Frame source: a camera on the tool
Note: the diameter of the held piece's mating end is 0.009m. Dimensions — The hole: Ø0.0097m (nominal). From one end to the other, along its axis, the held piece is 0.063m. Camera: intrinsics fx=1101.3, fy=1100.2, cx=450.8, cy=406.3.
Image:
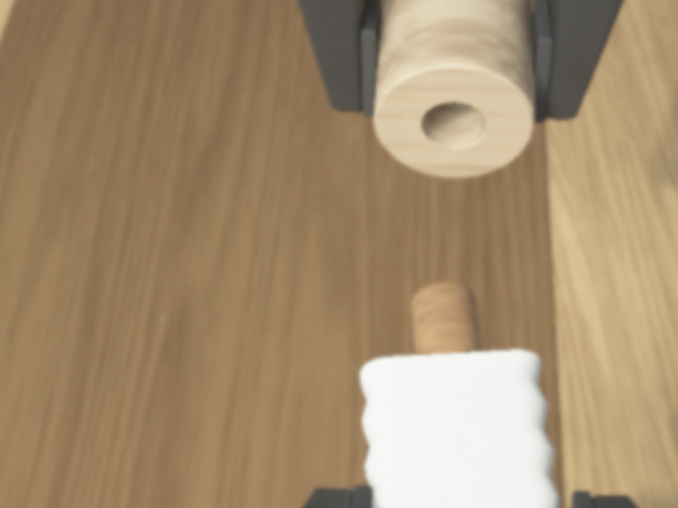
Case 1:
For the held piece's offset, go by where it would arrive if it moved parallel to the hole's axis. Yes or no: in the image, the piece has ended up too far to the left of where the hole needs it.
Yes

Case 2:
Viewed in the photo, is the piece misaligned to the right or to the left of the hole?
Left

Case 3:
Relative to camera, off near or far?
Far

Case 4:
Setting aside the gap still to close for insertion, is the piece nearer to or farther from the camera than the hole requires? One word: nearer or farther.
farther

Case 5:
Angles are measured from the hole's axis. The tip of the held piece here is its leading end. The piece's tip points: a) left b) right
a

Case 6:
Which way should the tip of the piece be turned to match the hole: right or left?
Right

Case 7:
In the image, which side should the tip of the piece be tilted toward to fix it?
Right
